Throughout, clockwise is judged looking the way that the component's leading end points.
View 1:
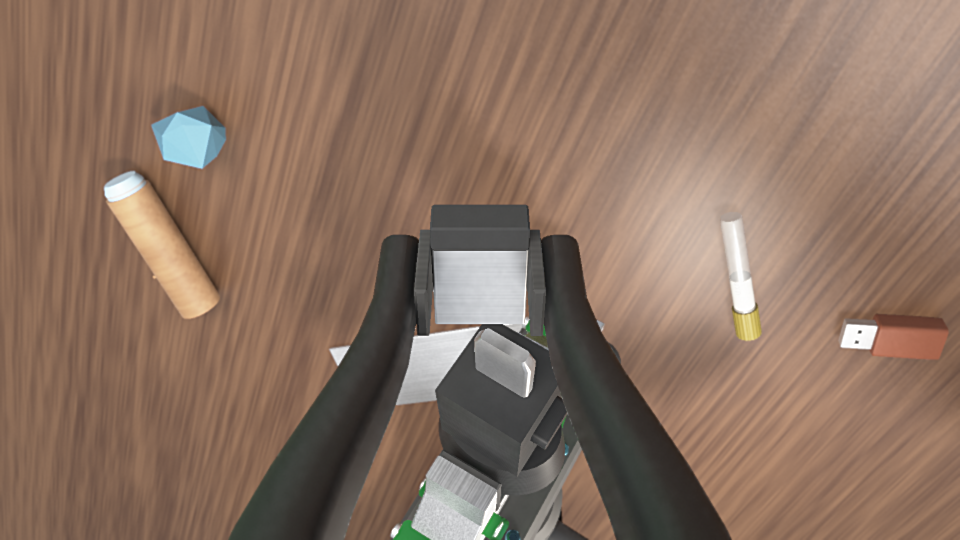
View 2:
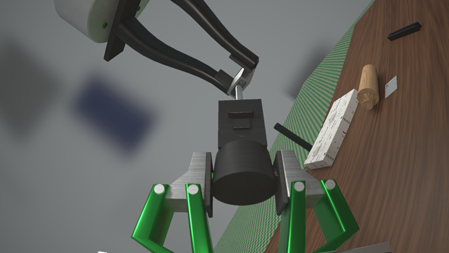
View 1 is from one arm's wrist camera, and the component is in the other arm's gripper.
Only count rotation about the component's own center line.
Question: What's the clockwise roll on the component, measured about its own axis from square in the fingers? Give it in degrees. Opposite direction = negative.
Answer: -2
